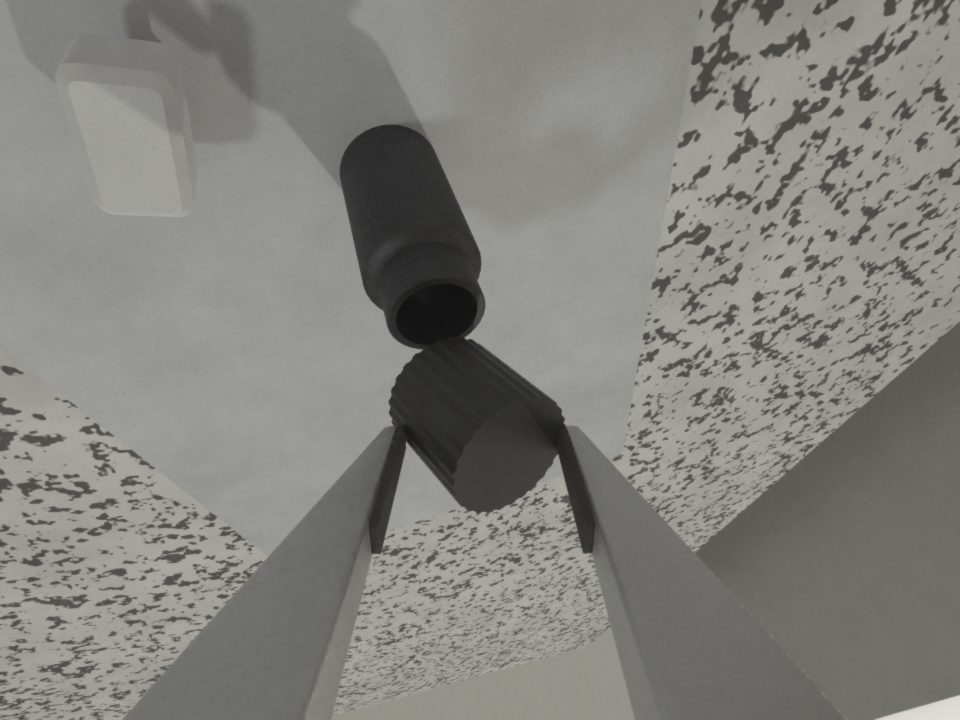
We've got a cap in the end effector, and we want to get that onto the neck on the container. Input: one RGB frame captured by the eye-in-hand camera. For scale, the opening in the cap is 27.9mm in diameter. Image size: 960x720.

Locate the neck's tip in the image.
(437, 315)
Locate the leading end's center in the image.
(442, 390)
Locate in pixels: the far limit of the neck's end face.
(446, 346)
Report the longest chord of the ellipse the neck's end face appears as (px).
97
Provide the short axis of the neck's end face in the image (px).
68
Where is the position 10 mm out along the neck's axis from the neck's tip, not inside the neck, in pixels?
(446, 342)
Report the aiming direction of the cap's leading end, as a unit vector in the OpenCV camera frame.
[-0.56, -0.45, 0.69]
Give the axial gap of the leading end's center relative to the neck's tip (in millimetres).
15.2
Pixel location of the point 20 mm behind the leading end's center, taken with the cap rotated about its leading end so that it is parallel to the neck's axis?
(461, 454)
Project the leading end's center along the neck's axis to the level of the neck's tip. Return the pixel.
(430, 349)
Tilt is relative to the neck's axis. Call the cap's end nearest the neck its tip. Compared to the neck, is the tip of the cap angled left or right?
Left.
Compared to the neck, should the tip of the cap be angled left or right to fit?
Right.
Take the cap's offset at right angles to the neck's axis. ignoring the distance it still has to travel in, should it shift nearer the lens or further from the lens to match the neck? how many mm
nearer the lens, 12.0 mm
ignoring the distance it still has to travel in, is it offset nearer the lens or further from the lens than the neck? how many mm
further from the lens, 12.0 mm
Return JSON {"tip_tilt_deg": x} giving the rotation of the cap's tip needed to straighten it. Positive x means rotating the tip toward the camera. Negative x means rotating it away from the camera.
{"tip_tilt_deg": 11}
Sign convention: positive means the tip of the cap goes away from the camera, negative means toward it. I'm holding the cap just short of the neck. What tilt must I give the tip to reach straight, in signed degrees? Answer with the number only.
-11
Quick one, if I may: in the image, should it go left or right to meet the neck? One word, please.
right
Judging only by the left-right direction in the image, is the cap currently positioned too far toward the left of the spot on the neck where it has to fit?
Yes
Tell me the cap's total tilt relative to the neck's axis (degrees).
24
